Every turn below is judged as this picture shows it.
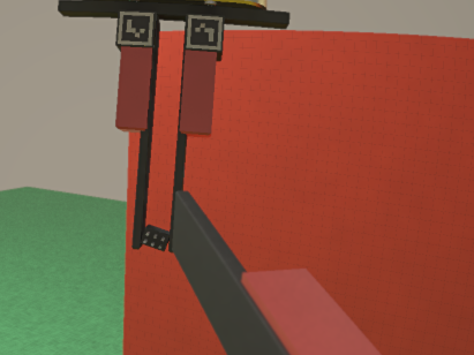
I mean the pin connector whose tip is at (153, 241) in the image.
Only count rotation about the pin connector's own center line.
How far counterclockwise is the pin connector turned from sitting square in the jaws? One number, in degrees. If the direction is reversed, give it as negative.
-15
